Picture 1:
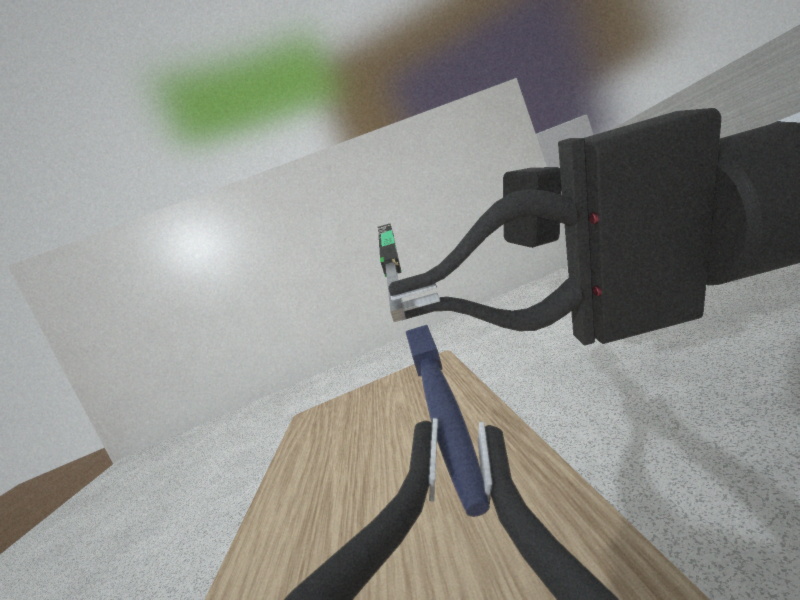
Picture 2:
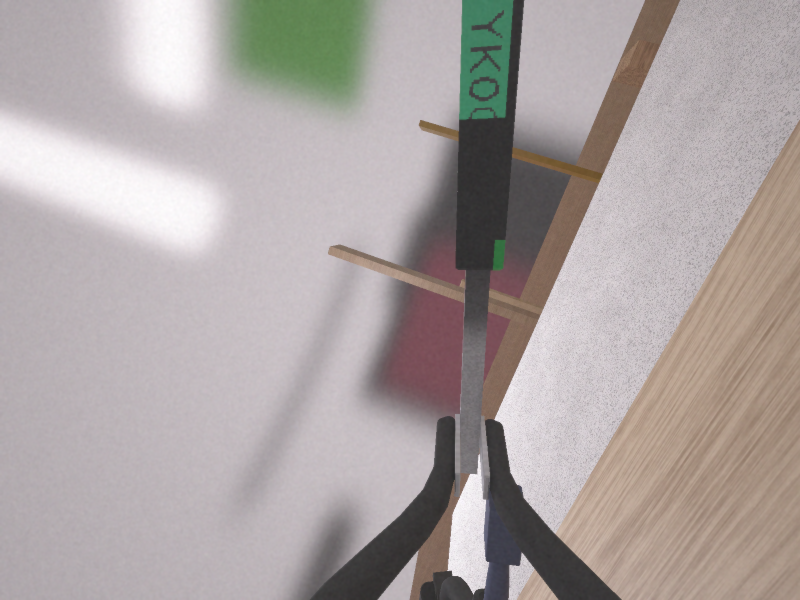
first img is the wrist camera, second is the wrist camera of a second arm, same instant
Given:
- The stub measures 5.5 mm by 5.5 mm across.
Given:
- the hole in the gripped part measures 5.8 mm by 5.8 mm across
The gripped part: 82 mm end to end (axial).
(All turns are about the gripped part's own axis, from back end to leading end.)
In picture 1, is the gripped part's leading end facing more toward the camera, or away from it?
Away
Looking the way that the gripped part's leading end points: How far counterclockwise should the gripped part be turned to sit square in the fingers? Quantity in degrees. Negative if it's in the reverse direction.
-14
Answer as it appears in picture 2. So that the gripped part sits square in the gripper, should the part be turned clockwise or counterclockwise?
Counterclockwise
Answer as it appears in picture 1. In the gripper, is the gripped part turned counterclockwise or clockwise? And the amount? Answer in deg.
14° counterclockwise
